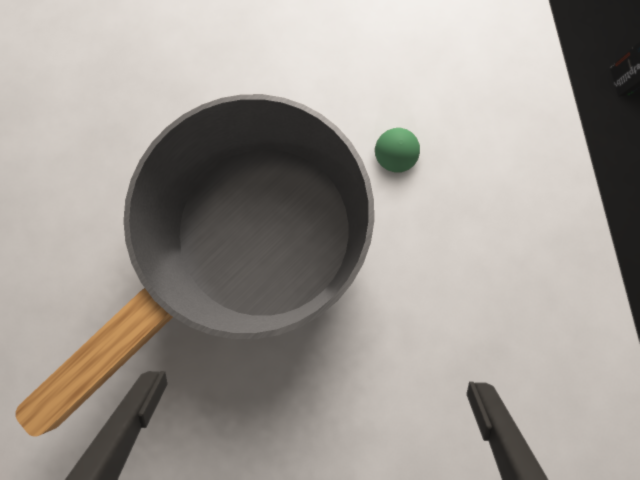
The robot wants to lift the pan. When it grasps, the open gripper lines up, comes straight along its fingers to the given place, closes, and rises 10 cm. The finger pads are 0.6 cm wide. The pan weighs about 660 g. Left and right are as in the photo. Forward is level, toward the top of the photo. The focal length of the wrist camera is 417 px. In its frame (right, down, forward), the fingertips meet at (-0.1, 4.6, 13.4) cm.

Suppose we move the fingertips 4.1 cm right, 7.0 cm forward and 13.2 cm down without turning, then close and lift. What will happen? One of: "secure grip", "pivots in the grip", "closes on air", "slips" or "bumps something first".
pivots in the grip

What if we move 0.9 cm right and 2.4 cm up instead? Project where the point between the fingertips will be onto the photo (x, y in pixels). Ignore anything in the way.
(347, 397)

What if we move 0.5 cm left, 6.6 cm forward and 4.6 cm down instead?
(307, 214)

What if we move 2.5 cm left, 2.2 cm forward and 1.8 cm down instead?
(250, 311)

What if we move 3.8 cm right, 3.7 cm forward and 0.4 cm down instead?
(424, 269)

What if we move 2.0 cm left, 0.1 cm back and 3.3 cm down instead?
(268, 370)

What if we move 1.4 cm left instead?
(273, 382)

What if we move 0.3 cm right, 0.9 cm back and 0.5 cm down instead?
(324, 408)
